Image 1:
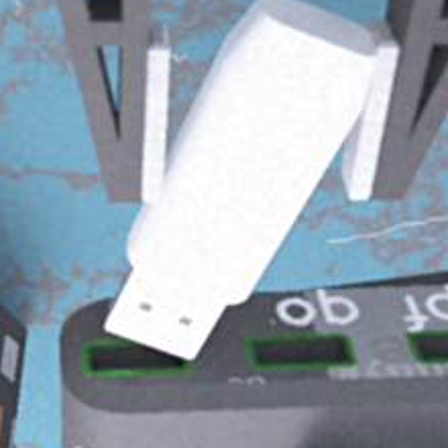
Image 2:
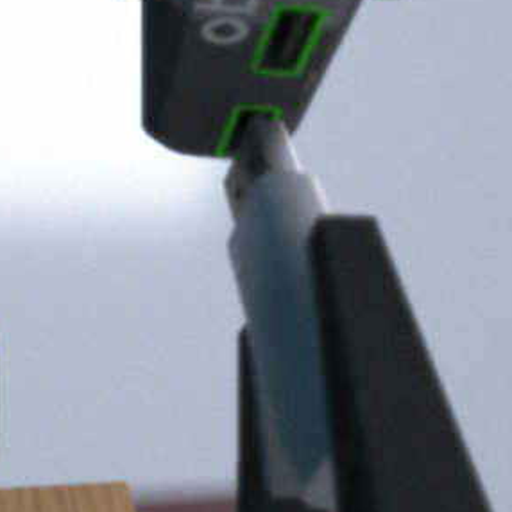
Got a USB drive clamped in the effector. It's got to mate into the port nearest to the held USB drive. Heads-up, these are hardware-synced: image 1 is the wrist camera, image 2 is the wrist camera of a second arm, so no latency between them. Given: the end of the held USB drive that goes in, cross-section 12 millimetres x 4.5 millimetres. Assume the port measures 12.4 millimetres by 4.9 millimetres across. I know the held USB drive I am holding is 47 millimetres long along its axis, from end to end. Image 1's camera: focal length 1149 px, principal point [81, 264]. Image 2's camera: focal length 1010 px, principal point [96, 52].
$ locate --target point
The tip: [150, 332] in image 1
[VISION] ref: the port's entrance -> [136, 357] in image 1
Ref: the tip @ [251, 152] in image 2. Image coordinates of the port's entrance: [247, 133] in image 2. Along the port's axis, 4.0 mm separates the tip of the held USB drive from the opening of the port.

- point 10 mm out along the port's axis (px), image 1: [138, 298]
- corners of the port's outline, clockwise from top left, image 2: [240, 107], [276, 110], [255, 157], [221, 154]
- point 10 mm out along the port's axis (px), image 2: [252, 197]
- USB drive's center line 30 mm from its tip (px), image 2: [308, 328]
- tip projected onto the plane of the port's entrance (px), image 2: [249, 127]
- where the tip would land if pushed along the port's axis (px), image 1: [149, 356]
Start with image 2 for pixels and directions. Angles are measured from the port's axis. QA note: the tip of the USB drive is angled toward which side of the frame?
Left
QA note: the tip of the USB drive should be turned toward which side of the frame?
Right
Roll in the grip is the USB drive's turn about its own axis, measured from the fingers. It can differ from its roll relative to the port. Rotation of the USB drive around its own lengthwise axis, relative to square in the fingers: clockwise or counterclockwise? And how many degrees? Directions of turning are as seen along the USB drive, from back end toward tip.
clockwise, 9°
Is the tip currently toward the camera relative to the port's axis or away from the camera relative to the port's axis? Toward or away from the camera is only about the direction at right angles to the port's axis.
toward
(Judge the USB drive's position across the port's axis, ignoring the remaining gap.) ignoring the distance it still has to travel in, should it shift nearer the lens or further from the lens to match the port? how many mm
further from the lens, 1.7 mm
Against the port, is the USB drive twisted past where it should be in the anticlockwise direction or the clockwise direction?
clockwise
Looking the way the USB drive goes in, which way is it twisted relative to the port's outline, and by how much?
Clockwise, 10°
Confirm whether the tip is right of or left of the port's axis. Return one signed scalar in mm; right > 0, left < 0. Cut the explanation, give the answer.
0.3
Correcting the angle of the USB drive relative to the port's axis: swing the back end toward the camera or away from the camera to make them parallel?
away
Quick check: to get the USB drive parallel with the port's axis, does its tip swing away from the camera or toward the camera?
toward
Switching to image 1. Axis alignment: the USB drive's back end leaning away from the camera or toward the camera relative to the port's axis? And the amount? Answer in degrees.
toward, 2°
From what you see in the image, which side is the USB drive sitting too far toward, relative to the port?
The right
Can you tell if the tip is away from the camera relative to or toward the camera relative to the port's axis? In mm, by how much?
away, 0.3 mm
